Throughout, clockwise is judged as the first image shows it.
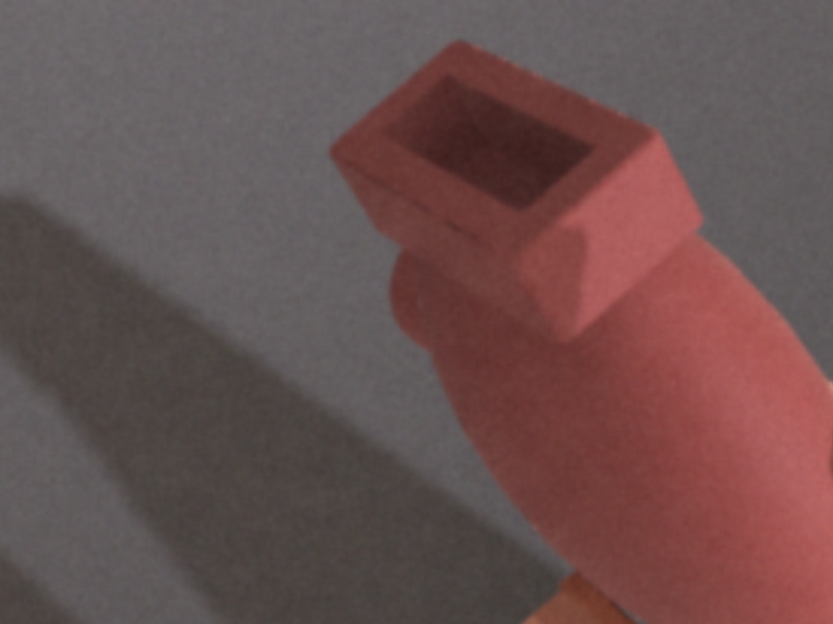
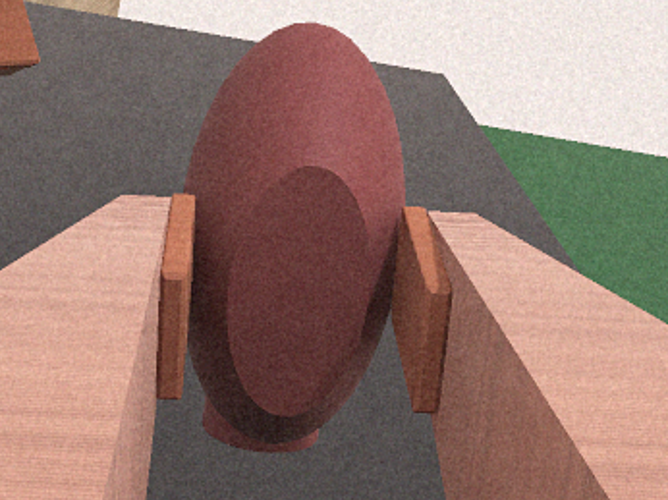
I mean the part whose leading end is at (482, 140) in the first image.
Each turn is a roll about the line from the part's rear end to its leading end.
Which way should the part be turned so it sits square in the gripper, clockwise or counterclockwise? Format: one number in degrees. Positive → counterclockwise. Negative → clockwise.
-3.5
